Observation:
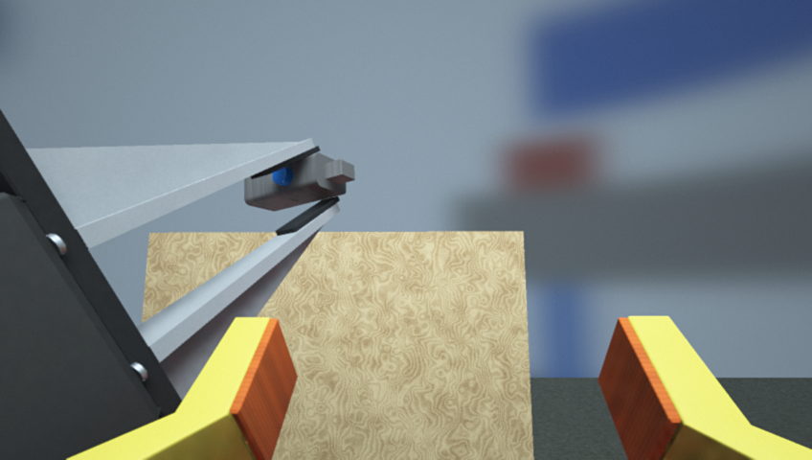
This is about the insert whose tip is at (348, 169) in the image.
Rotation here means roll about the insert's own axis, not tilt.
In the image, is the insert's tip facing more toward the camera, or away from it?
Toward
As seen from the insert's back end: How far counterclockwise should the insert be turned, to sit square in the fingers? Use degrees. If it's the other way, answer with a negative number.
-32.0
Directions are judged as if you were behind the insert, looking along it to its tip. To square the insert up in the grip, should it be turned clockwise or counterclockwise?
Clockwise
